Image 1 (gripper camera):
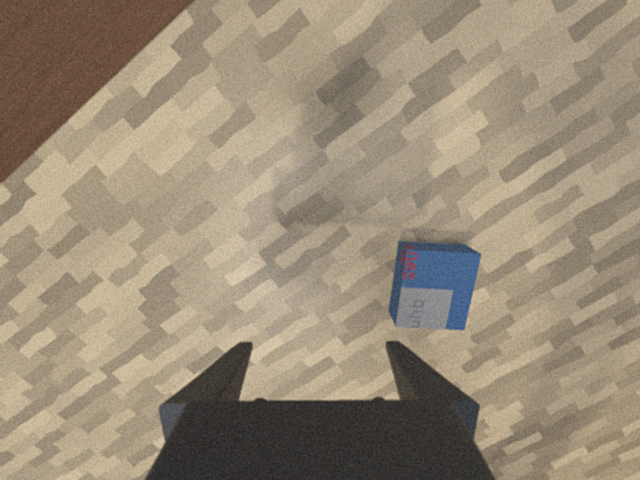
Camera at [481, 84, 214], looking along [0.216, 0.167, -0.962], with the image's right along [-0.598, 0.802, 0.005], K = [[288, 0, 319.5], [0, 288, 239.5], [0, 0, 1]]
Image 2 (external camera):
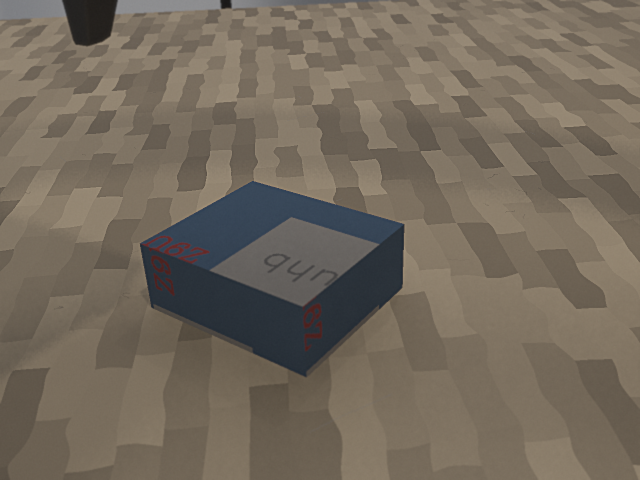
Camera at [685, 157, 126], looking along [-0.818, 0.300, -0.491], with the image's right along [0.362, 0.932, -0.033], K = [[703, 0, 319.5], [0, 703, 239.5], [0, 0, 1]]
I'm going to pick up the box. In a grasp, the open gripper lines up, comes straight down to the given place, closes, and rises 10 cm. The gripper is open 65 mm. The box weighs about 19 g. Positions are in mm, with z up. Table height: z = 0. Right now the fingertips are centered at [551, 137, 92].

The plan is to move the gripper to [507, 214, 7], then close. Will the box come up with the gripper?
Yes
